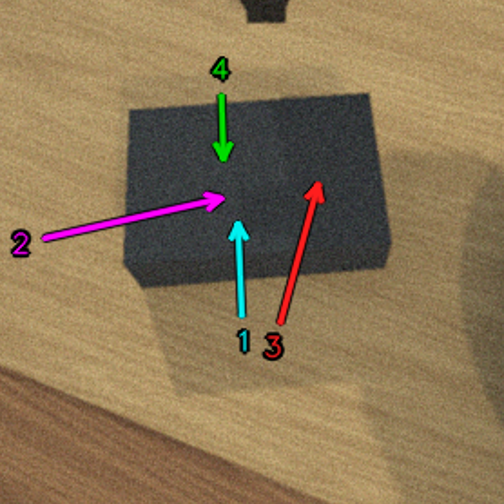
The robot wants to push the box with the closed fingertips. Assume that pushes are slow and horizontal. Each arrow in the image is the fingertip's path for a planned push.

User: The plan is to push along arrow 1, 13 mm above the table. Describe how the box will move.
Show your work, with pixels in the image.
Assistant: The push goes from (241, 315) to (238, 223).
In the image, it goes mostly up.
The center of mass is at (257, 189).
The push's line passes left of the center of mass.
Pushing up, left of the center of mass, turns it clockwise.
Answer: It slides, and turns clockwise by about 5° (seen from above).
